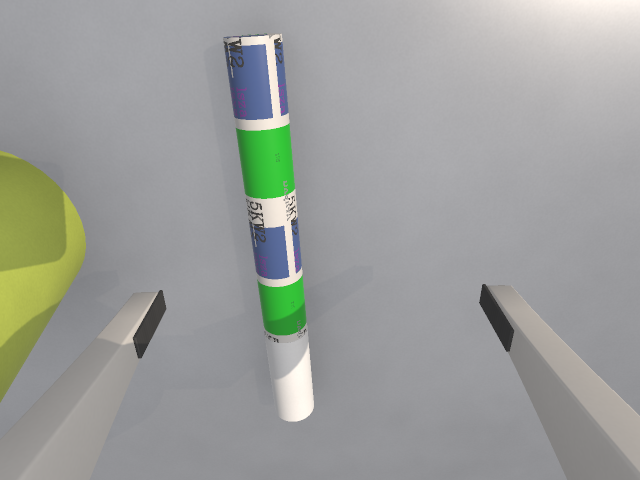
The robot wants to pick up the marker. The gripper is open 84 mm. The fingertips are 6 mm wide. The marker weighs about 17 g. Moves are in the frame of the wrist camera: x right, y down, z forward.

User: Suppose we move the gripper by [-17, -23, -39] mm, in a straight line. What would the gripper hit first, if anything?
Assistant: Nothing

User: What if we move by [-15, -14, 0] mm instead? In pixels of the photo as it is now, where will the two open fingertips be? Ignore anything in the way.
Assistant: [107, 246] and [422, 240]

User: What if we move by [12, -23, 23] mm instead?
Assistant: [226, 218] and [491, 212]
